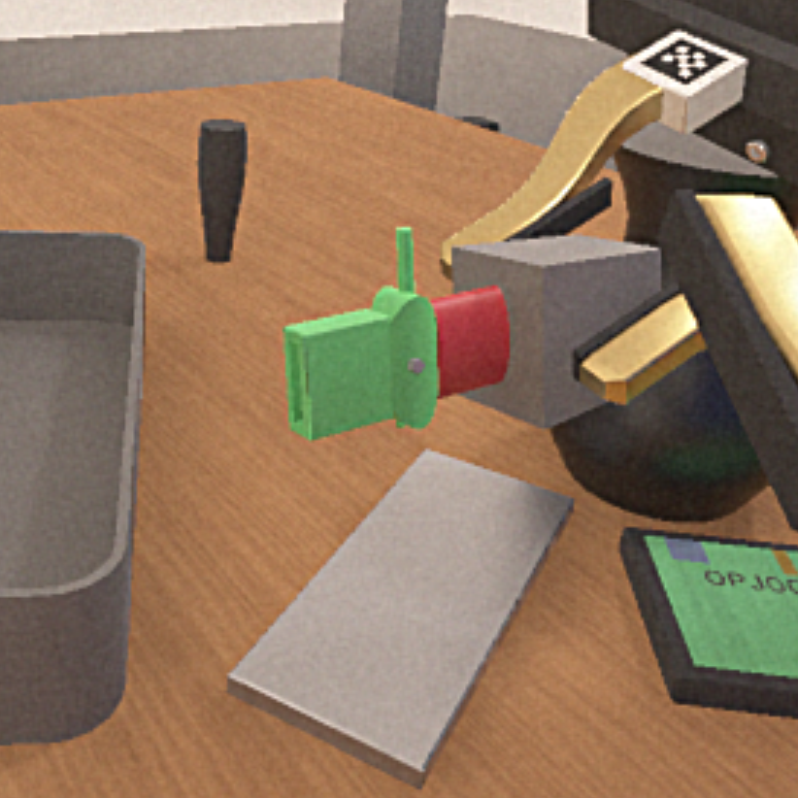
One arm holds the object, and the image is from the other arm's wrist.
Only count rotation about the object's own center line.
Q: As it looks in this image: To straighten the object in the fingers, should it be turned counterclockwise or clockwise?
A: Clockwise

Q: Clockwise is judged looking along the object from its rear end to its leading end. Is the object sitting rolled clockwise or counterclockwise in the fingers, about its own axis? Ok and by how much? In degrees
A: Clockwise, 22°

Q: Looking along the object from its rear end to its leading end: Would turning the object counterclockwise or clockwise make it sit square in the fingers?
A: Counterclockwise
